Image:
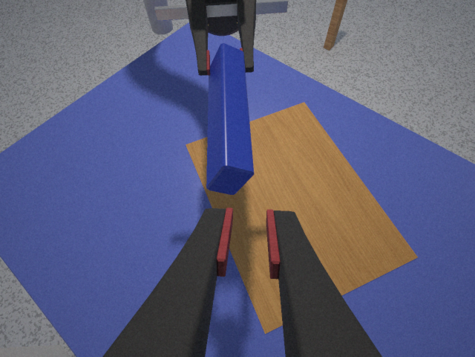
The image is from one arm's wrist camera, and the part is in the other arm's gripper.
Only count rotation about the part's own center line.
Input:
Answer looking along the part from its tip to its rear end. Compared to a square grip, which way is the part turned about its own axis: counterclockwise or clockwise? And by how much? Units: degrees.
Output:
clockwise, 28°
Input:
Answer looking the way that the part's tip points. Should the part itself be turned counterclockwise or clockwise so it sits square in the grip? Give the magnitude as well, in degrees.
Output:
clockwise, 28°
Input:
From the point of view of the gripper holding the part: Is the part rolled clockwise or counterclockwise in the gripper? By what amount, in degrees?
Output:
counterclockwise, 28°
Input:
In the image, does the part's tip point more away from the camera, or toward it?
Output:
toward
